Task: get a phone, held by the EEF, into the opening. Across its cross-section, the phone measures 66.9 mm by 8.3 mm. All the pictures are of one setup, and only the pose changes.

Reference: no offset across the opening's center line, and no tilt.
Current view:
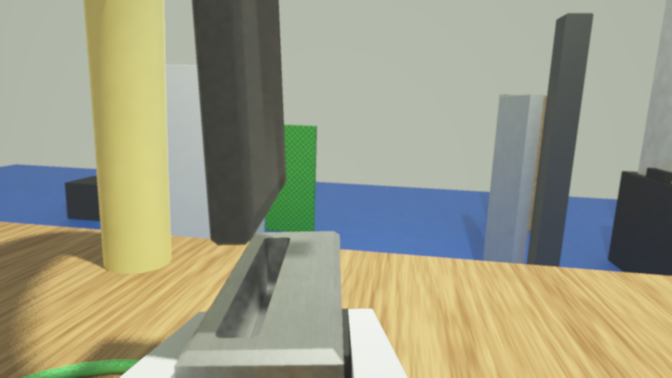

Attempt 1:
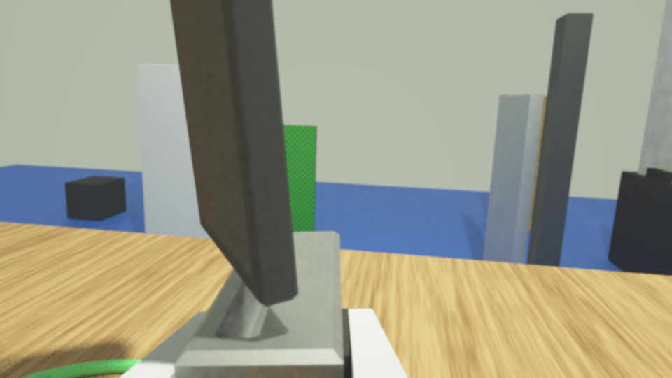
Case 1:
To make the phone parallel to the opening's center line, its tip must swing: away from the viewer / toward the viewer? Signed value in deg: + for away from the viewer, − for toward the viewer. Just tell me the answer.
-1
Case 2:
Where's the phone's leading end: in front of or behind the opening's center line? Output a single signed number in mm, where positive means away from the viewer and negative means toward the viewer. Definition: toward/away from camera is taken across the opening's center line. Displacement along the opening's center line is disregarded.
-3.8
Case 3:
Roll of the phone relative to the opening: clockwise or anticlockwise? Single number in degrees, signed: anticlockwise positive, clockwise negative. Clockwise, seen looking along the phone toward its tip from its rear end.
27

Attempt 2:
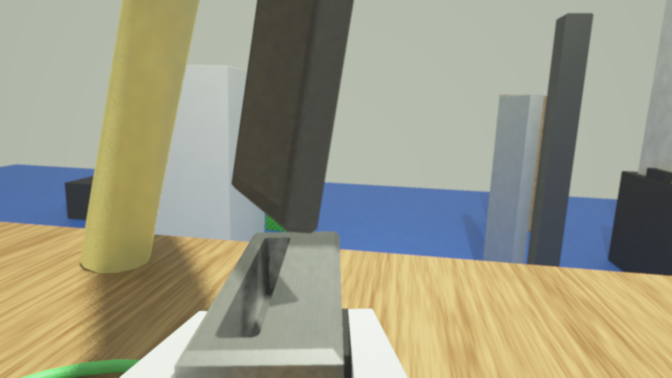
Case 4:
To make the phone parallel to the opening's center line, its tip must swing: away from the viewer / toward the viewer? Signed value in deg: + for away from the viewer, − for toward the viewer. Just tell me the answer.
4
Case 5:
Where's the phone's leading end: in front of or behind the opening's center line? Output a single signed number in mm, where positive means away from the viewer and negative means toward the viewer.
9.6
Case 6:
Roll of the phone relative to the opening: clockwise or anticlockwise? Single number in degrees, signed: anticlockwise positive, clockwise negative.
23

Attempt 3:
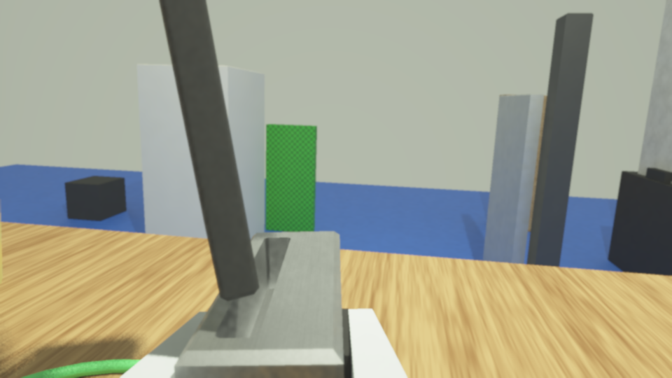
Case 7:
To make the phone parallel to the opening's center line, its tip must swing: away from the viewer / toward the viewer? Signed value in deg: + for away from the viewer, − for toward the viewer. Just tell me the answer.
3
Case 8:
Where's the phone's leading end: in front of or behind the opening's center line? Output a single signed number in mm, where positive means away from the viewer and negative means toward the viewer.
2.4
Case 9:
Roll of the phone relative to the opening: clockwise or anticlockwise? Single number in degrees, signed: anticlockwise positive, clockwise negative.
19

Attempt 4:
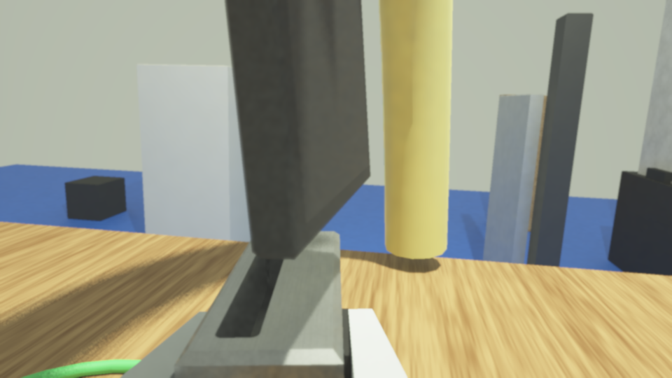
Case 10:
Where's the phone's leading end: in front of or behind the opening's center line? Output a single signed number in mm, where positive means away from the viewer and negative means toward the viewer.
-21.2
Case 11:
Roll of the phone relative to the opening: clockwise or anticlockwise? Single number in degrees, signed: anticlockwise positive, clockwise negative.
-14

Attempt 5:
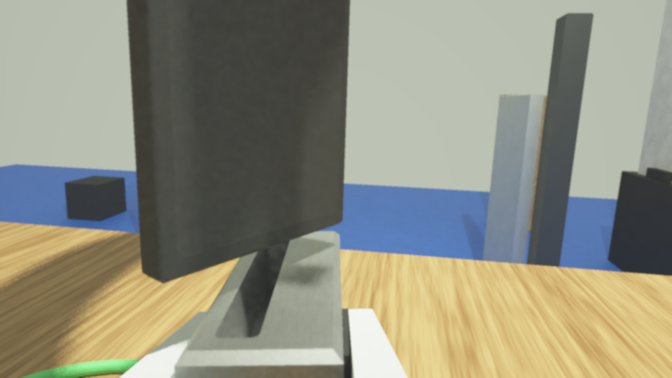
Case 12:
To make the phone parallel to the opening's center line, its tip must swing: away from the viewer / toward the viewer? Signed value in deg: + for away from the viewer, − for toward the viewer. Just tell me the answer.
-1
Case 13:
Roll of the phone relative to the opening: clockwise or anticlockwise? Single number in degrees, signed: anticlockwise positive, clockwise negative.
-37

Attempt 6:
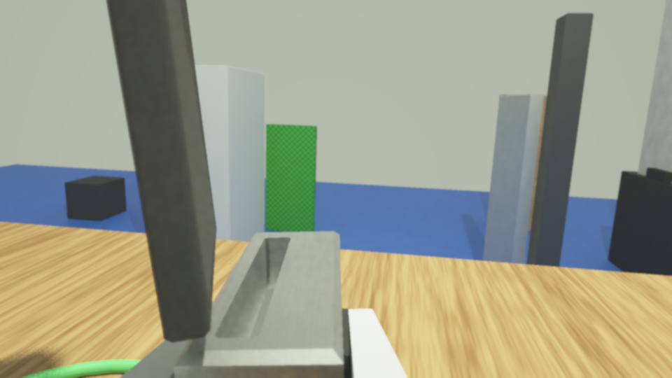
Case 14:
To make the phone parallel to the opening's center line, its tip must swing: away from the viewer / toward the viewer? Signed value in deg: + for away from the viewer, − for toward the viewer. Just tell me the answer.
-1
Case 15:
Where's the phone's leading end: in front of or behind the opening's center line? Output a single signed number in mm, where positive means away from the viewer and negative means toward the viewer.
-7.7
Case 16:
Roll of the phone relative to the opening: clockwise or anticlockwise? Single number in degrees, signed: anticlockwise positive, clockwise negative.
14
